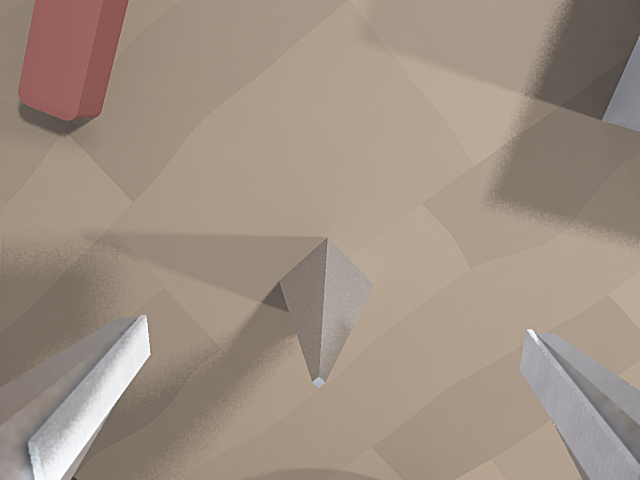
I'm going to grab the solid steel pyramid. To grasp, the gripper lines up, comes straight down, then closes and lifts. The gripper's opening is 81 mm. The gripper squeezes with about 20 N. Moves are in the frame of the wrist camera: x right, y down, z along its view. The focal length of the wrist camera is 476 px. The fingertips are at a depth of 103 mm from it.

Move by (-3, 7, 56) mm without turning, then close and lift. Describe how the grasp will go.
It slips out as the fingers close.
